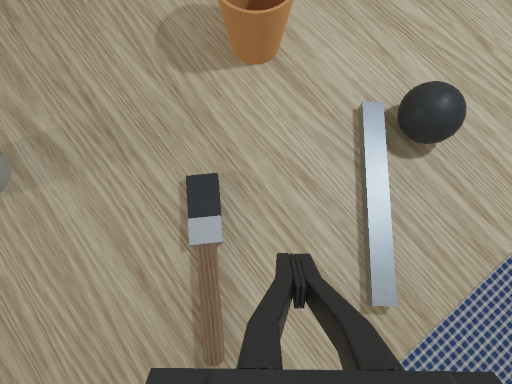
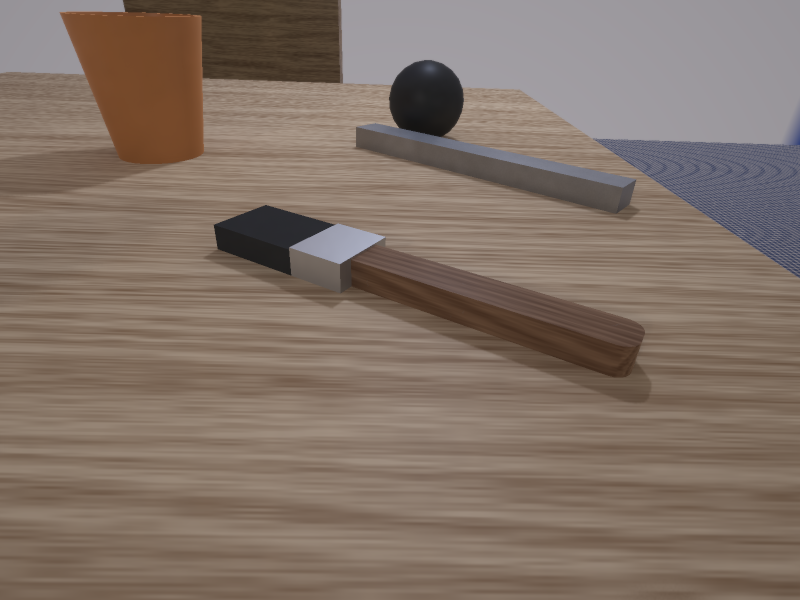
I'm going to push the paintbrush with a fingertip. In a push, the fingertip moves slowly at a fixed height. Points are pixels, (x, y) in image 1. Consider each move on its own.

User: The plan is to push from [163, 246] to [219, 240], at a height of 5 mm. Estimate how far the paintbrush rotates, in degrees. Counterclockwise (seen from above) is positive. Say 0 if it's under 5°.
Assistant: -21

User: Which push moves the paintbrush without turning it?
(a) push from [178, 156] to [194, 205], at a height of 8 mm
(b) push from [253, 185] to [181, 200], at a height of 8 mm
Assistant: (a)

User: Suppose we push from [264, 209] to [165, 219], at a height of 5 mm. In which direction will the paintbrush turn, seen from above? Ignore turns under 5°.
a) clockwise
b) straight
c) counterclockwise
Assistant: c

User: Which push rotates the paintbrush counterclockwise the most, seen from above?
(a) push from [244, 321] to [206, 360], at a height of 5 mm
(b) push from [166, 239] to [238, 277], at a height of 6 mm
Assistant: (b)

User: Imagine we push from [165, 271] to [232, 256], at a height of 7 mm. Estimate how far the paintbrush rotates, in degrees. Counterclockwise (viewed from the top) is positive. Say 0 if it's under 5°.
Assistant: 29

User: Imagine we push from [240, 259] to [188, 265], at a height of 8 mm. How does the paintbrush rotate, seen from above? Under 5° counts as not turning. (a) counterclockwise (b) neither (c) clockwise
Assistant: c

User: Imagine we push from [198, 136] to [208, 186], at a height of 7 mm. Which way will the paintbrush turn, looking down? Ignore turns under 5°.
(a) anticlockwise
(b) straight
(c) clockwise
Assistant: b

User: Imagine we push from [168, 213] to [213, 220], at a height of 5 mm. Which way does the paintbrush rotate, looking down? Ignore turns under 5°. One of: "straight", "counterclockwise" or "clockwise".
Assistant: clockwise

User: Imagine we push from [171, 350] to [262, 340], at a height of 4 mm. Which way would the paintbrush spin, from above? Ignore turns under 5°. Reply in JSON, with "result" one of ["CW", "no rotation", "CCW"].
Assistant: {"result": "CCW"}

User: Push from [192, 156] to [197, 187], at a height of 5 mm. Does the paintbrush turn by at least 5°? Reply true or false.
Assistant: false

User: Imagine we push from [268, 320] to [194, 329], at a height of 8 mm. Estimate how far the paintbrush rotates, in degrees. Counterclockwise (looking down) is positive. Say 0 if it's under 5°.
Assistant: -18

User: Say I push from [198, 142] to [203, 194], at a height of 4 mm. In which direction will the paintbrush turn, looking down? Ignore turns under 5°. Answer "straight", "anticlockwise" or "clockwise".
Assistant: straight

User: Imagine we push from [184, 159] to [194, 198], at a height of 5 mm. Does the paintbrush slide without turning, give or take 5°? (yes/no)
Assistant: yes
